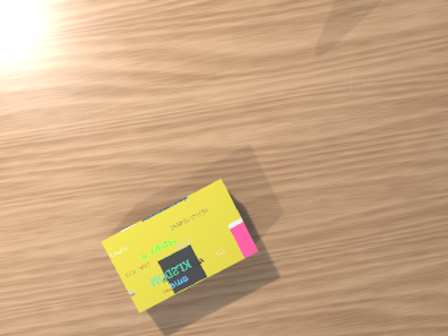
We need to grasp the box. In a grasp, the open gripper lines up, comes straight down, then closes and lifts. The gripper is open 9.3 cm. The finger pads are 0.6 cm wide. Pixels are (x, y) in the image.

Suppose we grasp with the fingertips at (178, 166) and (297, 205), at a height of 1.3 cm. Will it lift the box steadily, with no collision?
No
